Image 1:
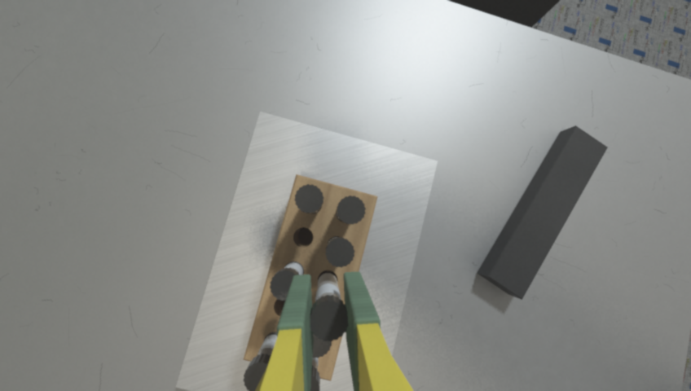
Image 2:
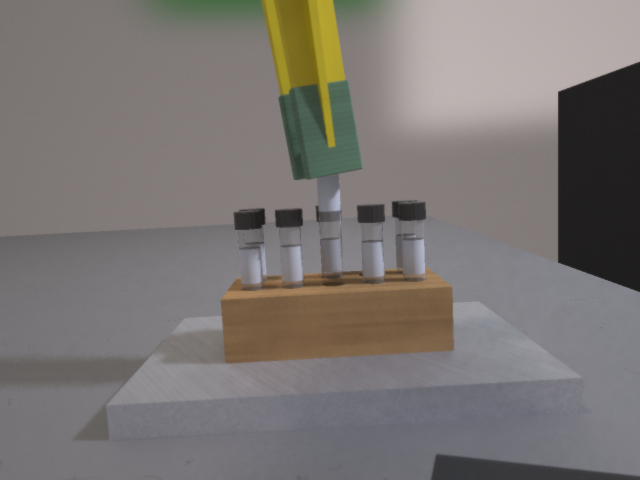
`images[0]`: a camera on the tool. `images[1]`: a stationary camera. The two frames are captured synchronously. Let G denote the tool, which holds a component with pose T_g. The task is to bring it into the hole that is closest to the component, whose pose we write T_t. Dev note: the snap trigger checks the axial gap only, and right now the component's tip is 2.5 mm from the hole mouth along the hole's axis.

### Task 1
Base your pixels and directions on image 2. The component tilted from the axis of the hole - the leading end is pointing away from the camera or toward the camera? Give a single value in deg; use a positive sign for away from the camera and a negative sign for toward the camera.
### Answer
0
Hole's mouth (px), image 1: (327, 280)
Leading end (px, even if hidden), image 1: (327, 281)
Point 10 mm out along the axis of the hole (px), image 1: (327, 284)
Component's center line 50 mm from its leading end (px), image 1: (328, 309)
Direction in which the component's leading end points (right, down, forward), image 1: [-0.07, 0.09, 0.99]
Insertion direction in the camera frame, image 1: [-0.07, 0.09, 0.99]
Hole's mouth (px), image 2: (333, 284)
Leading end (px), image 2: (333, 278)
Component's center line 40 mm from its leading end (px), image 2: (328, 189)
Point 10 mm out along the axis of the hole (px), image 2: (332, 262)
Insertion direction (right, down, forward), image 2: [0.05, 0.99, 0.12]
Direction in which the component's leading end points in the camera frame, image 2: [0.05, 0.99, 0.11]
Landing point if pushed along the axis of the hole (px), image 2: (333, 284)
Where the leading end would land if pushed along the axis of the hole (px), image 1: (327, 280)
